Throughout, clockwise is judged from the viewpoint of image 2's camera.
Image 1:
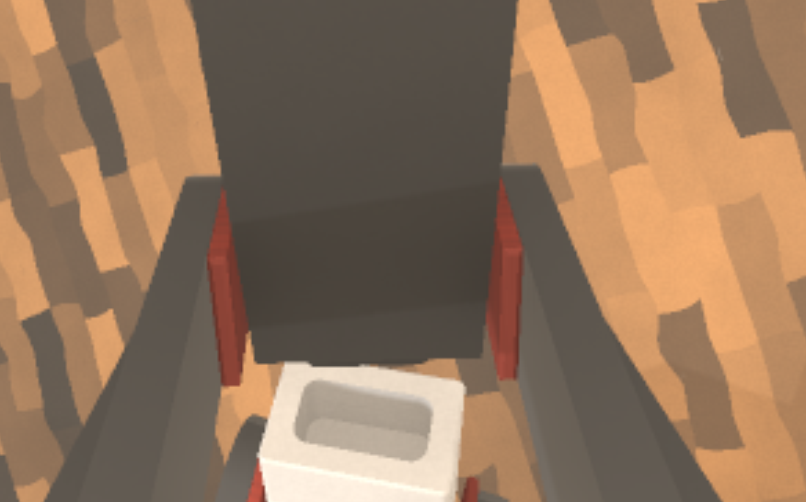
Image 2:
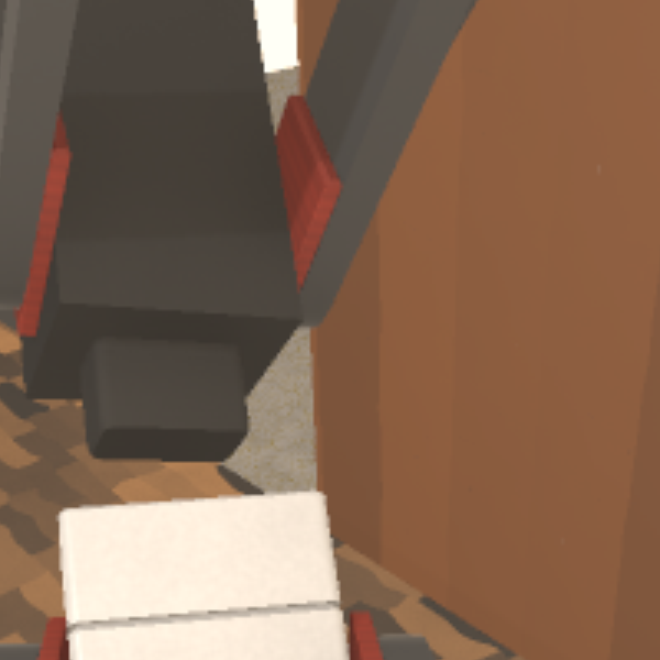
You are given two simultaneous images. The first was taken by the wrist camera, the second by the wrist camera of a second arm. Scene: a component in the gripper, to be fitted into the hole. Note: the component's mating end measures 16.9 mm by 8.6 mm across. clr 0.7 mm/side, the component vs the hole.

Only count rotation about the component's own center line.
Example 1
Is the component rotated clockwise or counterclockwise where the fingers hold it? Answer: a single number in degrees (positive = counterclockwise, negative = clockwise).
0.0

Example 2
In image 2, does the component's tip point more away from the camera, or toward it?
Toward
